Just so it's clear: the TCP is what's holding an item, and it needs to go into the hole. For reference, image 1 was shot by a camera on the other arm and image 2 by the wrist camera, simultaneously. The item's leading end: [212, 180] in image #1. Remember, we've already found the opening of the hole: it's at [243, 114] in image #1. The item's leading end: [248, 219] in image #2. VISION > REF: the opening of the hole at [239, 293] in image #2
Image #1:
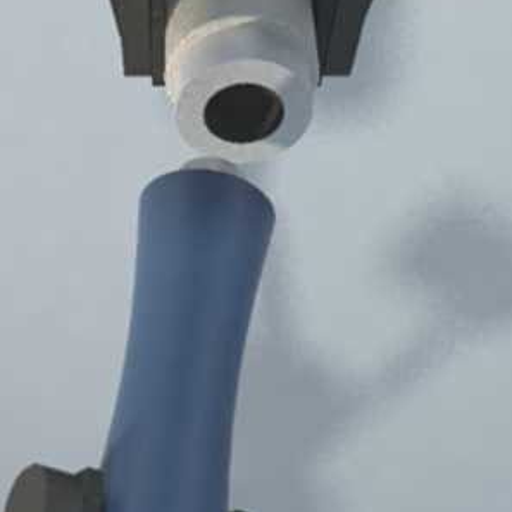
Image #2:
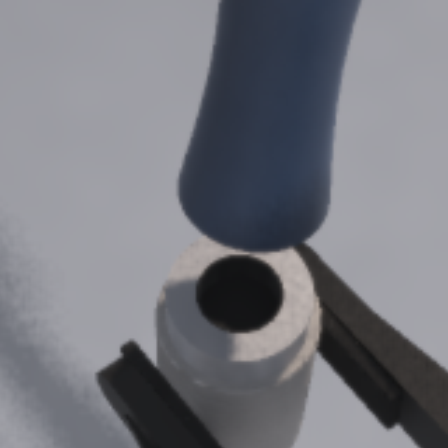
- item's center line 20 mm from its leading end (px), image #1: [192, 300]
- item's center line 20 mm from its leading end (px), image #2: [267, 115]
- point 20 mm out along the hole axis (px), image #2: [245, 218]
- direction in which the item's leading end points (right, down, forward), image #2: [-0.10, 0.53, 0.85]
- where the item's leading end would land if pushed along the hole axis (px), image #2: [246, 251]
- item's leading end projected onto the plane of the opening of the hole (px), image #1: [211, 137]

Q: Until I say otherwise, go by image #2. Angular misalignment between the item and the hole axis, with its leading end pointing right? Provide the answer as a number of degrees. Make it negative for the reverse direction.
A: -3.7

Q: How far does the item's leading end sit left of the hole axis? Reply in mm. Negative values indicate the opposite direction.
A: -0.5

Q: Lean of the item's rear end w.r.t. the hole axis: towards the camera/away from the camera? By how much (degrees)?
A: 8.4° away

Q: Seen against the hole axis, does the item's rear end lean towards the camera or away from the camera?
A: away

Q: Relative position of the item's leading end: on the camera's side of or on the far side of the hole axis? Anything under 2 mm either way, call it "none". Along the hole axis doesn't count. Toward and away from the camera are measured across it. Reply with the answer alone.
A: far side

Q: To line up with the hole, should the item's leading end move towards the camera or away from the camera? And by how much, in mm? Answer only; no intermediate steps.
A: 6.4 mm towards
